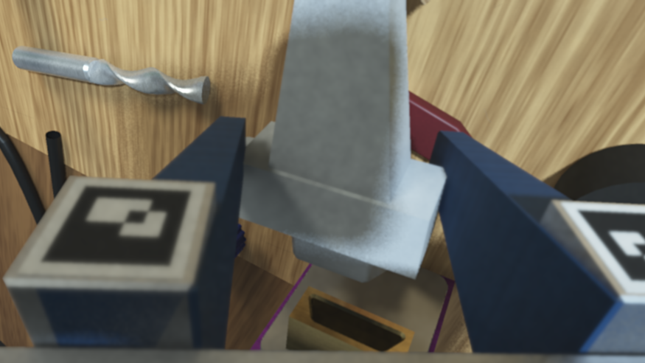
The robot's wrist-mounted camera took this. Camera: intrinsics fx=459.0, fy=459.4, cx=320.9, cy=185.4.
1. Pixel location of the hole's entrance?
(351, 324)
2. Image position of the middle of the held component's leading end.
(334, 261)
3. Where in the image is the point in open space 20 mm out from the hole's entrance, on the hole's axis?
(363, 275)
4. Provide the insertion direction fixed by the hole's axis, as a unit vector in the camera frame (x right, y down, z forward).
[-0.10, 0.80, 0.60]
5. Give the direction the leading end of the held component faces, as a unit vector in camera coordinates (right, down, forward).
[-0.02, 0.76, 0.64]
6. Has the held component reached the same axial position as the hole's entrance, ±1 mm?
No
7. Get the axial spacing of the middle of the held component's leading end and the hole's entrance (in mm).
20
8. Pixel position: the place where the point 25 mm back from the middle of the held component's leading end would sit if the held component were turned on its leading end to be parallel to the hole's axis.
(347, 185)
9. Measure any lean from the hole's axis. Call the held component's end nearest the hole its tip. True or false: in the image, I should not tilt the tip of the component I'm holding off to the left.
False
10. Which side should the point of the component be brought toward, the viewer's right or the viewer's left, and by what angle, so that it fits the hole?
The viewer's left, 4°
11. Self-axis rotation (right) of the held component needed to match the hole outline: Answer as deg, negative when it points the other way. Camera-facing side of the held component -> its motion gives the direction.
-1
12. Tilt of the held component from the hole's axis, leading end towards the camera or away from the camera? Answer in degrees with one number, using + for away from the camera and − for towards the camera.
4
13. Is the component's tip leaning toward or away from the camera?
It's leaning away from the camera.
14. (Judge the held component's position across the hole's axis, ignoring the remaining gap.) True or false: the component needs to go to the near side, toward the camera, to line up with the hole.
True
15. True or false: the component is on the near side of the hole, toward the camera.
False
